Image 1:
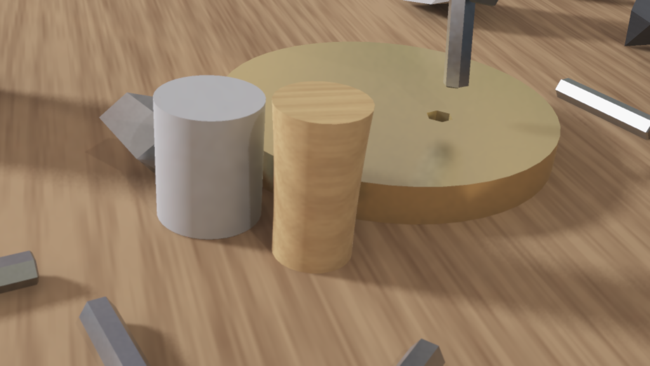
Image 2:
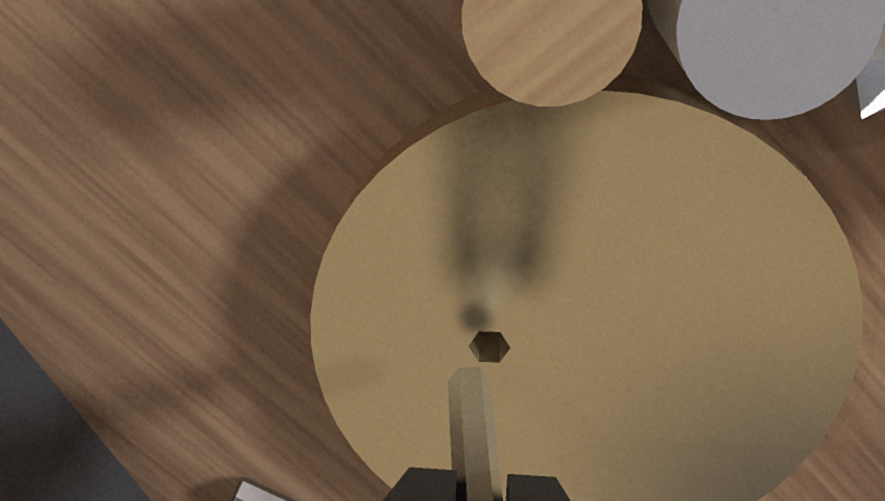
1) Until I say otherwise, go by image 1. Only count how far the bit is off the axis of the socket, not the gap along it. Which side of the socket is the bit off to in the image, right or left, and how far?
Right, 2.8 mm

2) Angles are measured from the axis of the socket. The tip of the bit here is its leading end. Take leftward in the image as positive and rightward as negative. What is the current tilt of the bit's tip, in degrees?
-4.8°

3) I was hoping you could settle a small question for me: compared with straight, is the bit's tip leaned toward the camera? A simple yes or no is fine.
Yes

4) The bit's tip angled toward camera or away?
toward

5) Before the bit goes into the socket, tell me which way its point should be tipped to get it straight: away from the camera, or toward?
Away
